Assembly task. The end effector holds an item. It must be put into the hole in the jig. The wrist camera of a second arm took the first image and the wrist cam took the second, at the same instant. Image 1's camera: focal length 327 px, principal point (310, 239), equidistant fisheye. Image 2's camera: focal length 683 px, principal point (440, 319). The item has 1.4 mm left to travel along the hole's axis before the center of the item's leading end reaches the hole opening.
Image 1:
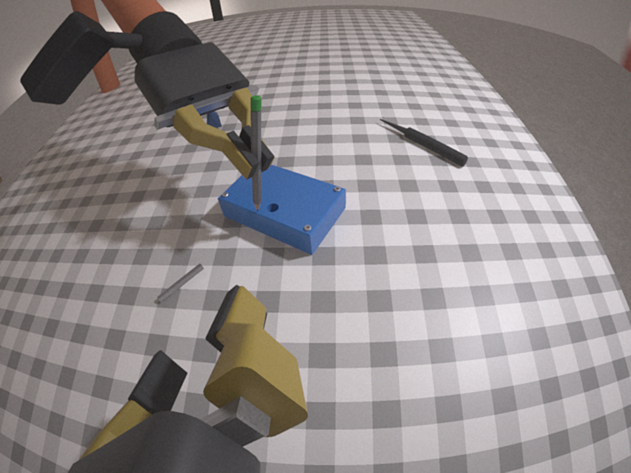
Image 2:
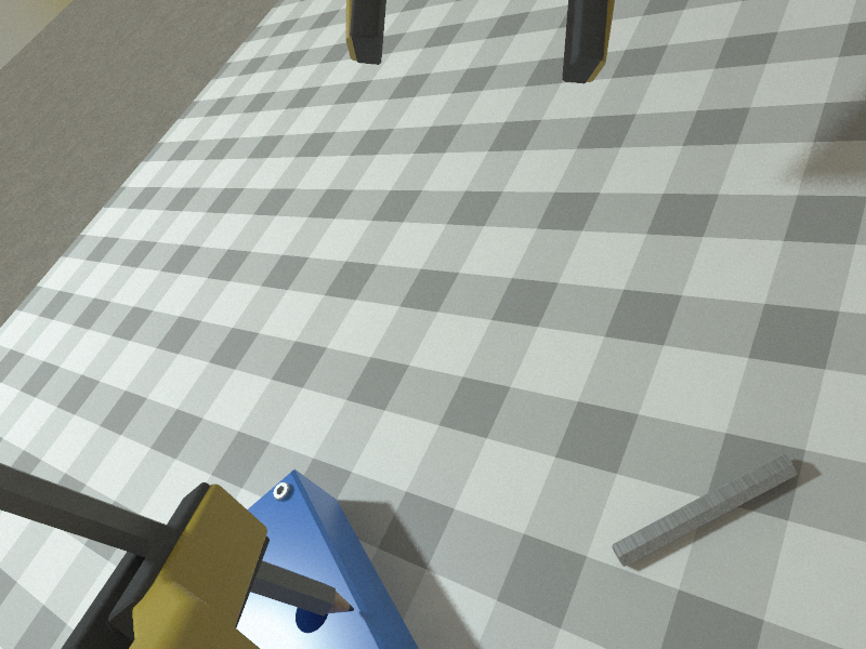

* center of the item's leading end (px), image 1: (257, 211)
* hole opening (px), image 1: (272, 207)
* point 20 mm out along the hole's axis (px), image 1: (268, 189)
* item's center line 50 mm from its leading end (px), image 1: (256, 157)
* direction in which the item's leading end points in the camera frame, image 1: [-0.09, 0.70, 0.71]
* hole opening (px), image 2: (312, 611)
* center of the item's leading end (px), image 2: (353, 609)
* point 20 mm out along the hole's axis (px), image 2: (261, 586)
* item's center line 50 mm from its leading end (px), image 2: (176, 547)
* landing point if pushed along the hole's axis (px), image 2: (356, 611)
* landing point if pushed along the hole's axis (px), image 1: (257, 212)

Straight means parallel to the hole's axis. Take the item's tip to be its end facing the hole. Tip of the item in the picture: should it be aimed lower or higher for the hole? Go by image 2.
lower

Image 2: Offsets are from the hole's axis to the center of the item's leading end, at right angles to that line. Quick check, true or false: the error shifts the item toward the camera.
True

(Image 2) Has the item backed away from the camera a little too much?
No

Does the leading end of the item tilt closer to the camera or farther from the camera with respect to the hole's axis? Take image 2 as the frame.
closer

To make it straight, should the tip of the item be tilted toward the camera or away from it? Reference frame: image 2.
The tip should be tilted 9° away from the camera.

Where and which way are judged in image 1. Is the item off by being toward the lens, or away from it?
Toward the lens, 1.0 mm.

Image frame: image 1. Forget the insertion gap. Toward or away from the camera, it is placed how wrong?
Too much toward the camera
